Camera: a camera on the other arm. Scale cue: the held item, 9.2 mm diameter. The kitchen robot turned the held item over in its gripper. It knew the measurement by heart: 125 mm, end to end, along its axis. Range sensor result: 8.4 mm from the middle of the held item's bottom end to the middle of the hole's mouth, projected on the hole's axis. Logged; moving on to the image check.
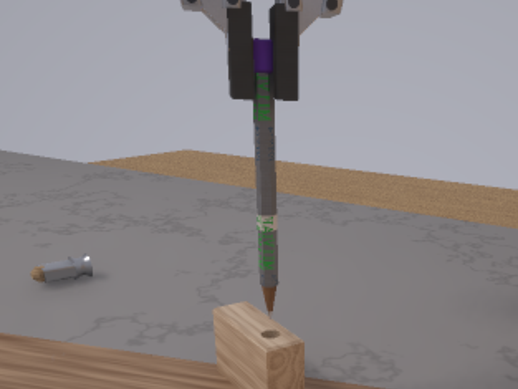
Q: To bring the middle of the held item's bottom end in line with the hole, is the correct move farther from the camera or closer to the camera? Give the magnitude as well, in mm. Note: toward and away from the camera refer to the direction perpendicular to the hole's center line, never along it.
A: 0.3 mm closer
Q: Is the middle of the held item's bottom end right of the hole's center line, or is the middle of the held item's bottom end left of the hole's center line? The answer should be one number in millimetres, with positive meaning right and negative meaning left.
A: 0.0
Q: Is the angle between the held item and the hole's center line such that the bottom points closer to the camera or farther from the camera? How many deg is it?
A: 0°
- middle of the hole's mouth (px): [270, 334]
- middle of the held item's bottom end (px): [270, 319]
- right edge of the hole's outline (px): [280, 333]
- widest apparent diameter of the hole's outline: 20 px
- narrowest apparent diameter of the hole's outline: 8 px
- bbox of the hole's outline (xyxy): [260, 330, 280, 338]
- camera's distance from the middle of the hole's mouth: 28.9 cm
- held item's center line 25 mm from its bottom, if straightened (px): [268, 272]
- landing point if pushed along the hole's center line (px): [270, 334]
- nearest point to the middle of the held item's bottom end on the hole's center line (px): [270, 319]
